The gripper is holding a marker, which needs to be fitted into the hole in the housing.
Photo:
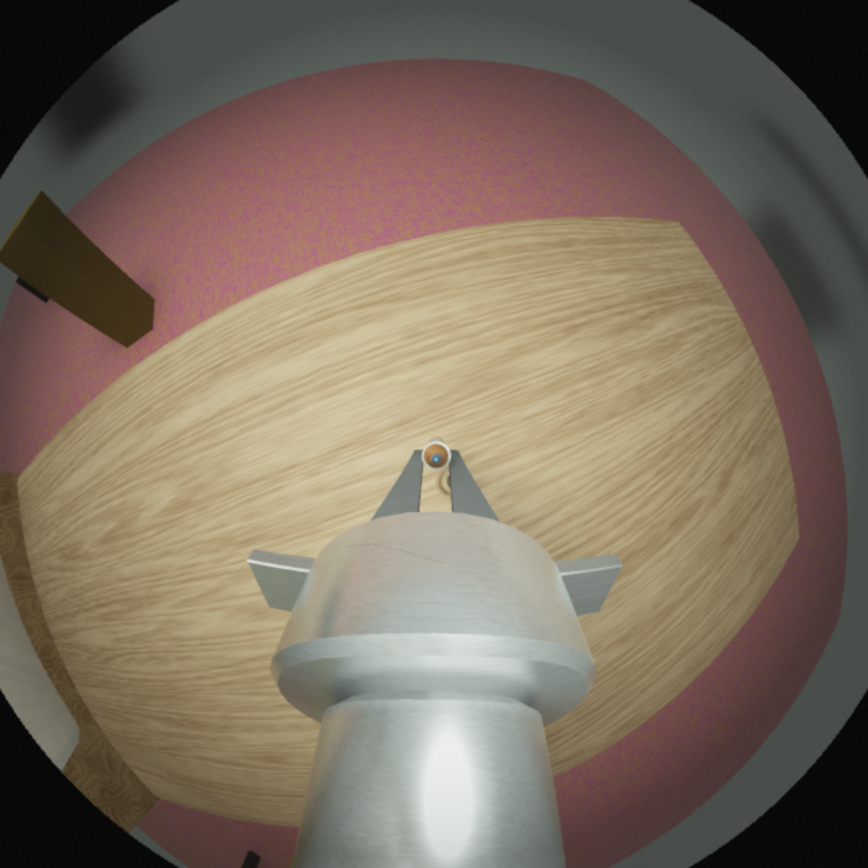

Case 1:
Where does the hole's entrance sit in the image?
[455, 481]
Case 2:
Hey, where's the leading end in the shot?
[436, 444]
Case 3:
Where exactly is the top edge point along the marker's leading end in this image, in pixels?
[436, 437]
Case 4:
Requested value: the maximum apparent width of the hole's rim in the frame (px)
17 px
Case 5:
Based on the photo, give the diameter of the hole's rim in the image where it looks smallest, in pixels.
17 px
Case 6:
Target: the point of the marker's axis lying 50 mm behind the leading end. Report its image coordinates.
[436, 448]
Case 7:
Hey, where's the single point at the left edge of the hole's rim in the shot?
[446, 481]
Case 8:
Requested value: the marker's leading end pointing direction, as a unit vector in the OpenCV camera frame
[0.01, -0.01, 1.00]
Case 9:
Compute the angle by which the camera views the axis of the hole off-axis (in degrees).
8°
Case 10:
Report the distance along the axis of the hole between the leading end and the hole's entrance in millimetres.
Can't tell exactly when looking along the axis: probably 0 to 20 mm. A side view would help.
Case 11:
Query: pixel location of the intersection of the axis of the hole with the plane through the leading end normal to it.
[456, 480]
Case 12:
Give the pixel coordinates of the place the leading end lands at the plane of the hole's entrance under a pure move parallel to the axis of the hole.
[435, 446]
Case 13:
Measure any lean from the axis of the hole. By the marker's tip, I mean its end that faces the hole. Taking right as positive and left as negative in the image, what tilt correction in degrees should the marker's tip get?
-5°
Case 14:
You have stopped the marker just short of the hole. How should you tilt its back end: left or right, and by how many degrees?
Right, 5°
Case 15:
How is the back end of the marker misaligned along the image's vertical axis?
Tilted down
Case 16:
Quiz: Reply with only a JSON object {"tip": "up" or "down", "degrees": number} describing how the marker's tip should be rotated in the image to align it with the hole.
{"tip": "down", "degrees": 11}
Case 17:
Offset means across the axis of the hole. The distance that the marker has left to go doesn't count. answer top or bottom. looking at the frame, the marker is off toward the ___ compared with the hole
top
